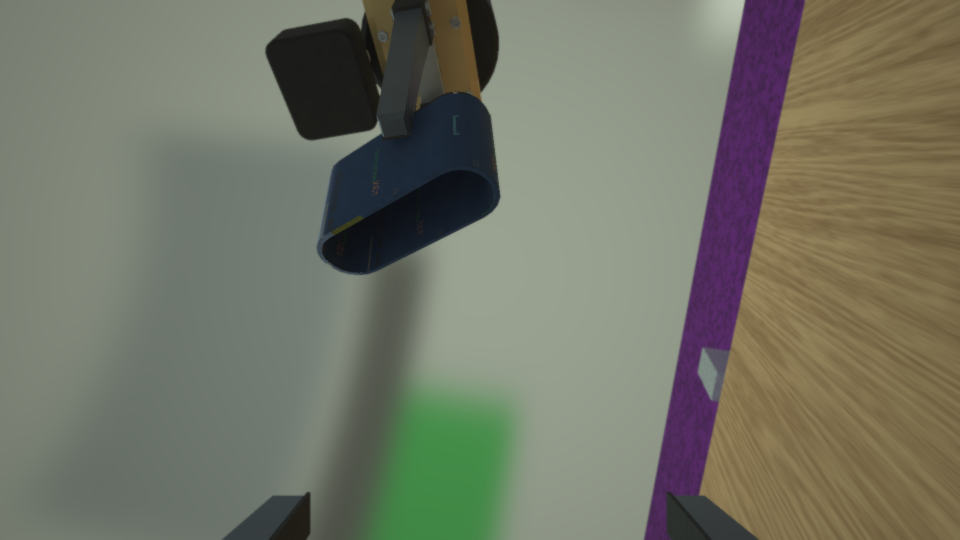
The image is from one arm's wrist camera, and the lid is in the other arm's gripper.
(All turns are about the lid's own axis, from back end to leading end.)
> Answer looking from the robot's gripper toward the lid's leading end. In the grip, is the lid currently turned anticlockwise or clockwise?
Clockwise

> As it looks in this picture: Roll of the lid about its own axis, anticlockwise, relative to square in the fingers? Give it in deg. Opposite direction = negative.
24.7

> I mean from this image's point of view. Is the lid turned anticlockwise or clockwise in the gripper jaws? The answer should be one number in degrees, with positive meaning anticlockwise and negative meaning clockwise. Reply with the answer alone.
24.7

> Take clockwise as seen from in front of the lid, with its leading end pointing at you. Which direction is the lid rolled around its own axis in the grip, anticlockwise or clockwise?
Anticlockwise
